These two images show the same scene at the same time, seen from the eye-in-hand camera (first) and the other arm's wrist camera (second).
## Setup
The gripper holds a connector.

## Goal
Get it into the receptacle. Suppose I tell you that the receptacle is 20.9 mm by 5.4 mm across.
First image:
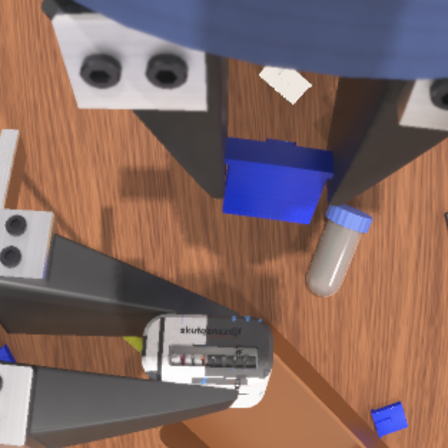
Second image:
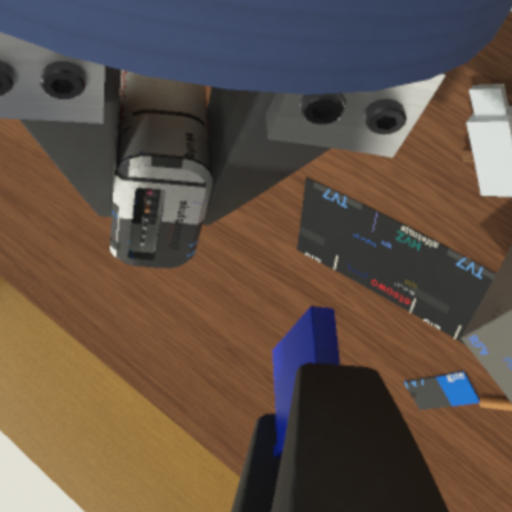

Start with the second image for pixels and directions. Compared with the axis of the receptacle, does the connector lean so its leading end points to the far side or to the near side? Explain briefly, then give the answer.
If it were straight, the connector would be seen about 61° from end-on
It's seen about 65° from end-on
Its back end leans 65 - 61 = 4° to the far side, so its leading end points to the near side
Final answer: near side

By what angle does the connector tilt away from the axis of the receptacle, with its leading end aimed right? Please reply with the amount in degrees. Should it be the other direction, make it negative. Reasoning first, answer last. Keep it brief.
Leading end at (301, 329)
10 mm back along its center line: (305, 378)
If it were straight, that would be at (305, 377)
The difference has a component of 0.4 px right
At about 5.24 px/mm, that's 0.4 / 5.24 = 0.1 mm
Its back end leans asin(0.1 / 10) = 1° that way, so its leading end points left
Final answer: -1

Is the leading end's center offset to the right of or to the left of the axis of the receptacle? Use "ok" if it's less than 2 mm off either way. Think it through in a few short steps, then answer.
Leading end at (301, 329), receptacle at (145, 226)
Gap along the axis ≈ 12.3 mm
Pushed straight in, it lands at (296, 276)
Its miss has a component of 147.6 px right
Scale that way ≈ 5.19 px/mm
Offset = 147.6 / 5.19 = 28.4 mm
Final answer: right

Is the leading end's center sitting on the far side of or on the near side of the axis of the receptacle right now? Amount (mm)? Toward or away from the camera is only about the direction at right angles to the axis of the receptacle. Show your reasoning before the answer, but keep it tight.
The second image: leading end at (301, 329), receptacle at (145, 226)
The first image: leading end at (266, 209), receptacle at (213, 356)
Let g be the gap along the axis, d the offset away from the second image's camera, and s the offset to the right in the second image
s ≈ 28.4 mm
In the second image it looks 18.2 mm out along the axis: 0.78 g + 0.62 d - 0.1 s = 18.2
In the first image it looks 15.2 mm across the axis (right is positive): 0.99 d - 0.11 s = 15.2
Solving: g = 12.3 mm, d = 18.5 mm
Final answer: far side, 18.5 mm

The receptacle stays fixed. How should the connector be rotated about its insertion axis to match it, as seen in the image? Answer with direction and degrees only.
counterclockwise 4 degrees
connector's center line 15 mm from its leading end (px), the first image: (275, 174)
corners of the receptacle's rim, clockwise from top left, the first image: (169, 343), (258, 346), (257, 368), (167, 365)
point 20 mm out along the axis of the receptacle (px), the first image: (211, 330)
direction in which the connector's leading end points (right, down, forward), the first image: [0.00, 0.37, 0.93]
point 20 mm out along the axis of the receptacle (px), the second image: (142, 321)
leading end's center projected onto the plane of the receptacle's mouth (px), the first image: (263, 233)

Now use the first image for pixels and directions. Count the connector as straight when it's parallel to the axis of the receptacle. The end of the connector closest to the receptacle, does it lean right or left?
It leans left.
